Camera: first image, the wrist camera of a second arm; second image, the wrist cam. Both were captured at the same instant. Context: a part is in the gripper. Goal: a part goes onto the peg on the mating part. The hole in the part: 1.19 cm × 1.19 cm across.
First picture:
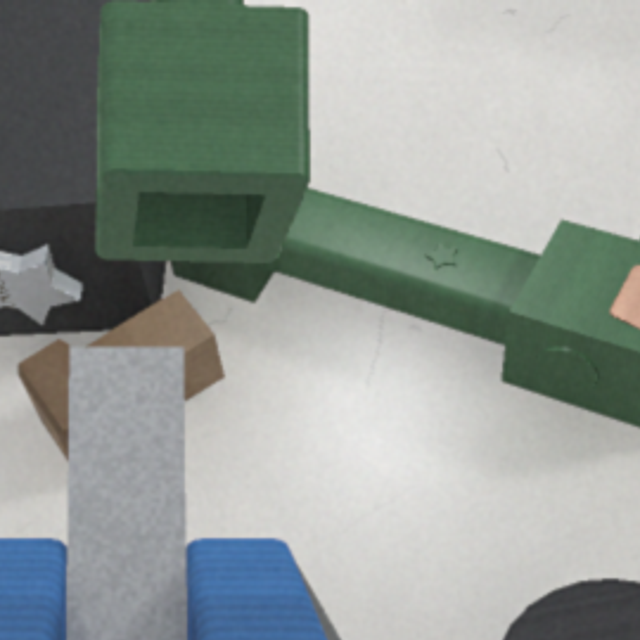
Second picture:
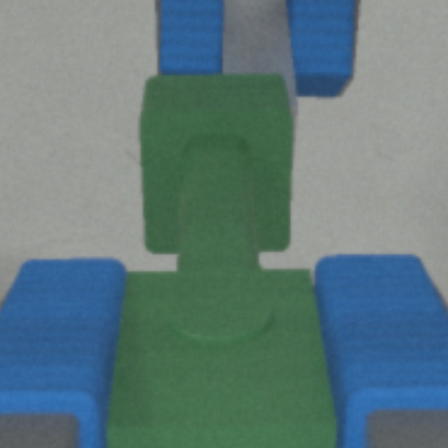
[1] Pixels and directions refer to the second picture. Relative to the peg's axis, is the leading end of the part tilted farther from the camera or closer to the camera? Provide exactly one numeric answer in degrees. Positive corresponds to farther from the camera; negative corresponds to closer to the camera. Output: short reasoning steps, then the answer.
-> Leading end at [215, 142]
50 mm back along its center line: [218, 304]
If it were straight, that would be at [217, 367]
The difference has a component of 59.2 px closer to the camera
At about 7.39 px/mm, that's 59.2 / 7.39 = 8.0 mm
Its tail end leans asin(8.0 / 50) = 9° that way, so its leading end points farther from the camera
=> 9
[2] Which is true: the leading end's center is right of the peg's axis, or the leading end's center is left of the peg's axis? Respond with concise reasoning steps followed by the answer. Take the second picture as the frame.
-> Leading end at [215, 142], peg at [258, 139]
Gap along the axis ≈ 13.1 mm
Pushed straight on, it lands at [215, 98]
Its miss has a component of 41.9 px left
Scale that way ≈ 6.64 px/mm
Offset = 41.9 / 6.64 = 6.3 mm
=> Left
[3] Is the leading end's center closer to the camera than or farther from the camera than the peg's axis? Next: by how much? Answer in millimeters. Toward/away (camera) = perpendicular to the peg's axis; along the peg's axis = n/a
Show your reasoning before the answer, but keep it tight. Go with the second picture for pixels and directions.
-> The second picture: leading end at [215, 142], peg at [258, 139]
The first picture: leading end at [196, 221], peg at [126, 374]
Let g be the gap along the axis, d the offset away from the second picture's camera, and s the offset to the right in the second picture
s ≈ -6.3 mm
In the second picture it looks -0.1 mm out along the axis: 0.48 g + 0.88 d + 0.03 s = -0.1
In the first picture it looks 14.6 mm out along the axis: 0.89 g - 0.46 d + 0.04 s = 14.6
Solving: g = 13.1 mm, d = -7.0 mm
=> Closer, 7.0 mm
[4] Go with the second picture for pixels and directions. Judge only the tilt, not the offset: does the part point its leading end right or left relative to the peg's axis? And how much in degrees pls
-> Left, 1°
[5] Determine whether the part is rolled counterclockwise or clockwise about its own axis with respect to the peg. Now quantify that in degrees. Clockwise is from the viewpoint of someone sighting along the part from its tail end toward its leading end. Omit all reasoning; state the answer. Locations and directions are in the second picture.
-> Counterclockwise, 3°
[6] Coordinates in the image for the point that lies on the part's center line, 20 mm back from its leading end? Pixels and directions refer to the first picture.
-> [195, 28]
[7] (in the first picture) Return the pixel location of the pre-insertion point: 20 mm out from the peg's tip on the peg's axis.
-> [126, 200]
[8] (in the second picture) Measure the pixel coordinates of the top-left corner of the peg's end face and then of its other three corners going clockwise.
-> [224, 105], [298, 107], [292, 171], [221, 170]
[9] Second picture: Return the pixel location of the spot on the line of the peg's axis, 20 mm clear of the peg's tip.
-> [263, 209]
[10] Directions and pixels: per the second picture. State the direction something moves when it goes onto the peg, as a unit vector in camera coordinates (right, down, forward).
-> [0.01, -0.66, 0.76]
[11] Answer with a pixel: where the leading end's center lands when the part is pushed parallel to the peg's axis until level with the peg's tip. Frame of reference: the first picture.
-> [197, 342]
